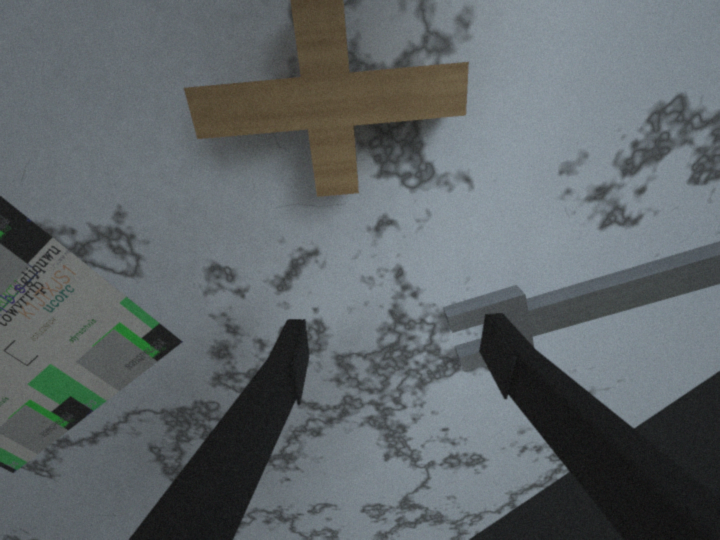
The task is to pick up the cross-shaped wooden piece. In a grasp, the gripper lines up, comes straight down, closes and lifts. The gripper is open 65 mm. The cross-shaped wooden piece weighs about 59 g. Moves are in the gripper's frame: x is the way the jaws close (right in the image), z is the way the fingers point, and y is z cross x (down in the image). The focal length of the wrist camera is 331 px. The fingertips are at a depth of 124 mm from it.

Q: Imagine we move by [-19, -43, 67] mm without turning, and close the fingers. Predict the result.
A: It's held firmly, and lifts cleanly.
